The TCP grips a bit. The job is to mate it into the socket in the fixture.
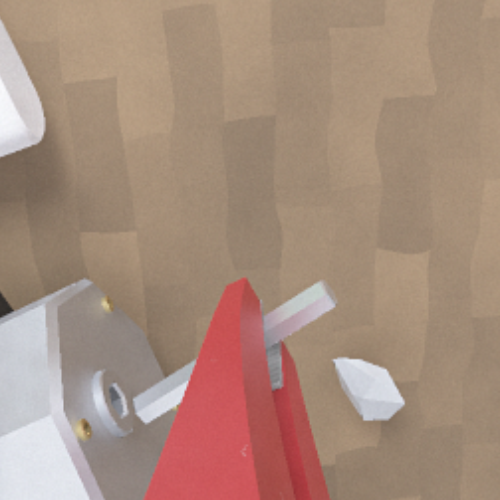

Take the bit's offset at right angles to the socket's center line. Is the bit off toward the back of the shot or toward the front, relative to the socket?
Toward the front
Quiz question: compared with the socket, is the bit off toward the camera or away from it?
Toward it
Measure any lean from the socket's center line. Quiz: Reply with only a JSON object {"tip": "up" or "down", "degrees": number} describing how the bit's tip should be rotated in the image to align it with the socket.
{"tip": "up", "degrees": 7}
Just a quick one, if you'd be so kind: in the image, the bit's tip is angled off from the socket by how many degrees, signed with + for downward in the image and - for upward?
+7°
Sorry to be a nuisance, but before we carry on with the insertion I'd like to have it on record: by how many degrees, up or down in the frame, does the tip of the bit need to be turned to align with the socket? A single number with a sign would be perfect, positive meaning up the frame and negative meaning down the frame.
+7°
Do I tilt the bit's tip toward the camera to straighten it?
Yes.
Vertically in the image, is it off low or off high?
Low
